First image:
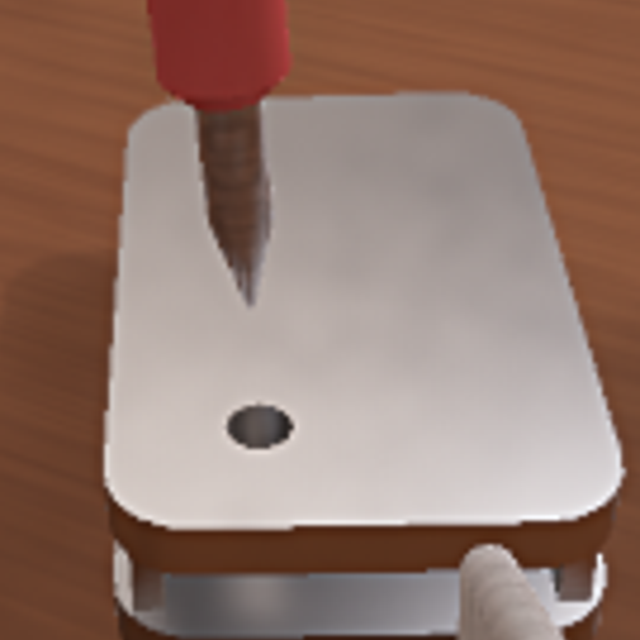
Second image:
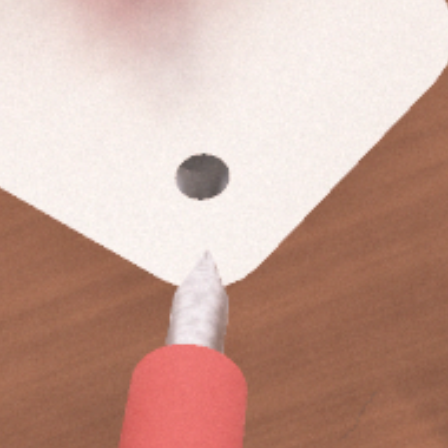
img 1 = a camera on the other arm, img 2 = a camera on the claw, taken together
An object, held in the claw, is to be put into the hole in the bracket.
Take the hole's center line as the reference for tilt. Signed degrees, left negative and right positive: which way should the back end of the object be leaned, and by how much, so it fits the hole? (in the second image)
+9°
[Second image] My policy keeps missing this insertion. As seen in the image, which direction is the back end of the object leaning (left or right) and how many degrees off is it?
Left, 9 degrees
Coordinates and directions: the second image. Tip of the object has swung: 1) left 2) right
2
